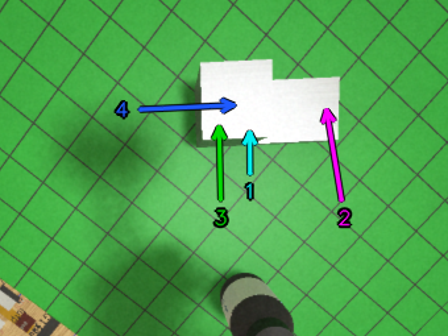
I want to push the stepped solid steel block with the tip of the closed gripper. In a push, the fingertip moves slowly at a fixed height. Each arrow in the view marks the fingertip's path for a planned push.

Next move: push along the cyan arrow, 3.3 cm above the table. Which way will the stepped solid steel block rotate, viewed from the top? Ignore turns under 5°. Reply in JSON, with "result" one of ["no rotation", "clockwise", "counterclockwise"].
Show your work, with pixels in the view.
The push goes from [250, 173] to [249, 132].
In the view, it goes mostly up.
The center of mass is at [247, 110].
The push's line passes through the center of mass.
Pushing up, through the center of mass, slides it with almost no turn.
Answer: {"result": "no rotation"}
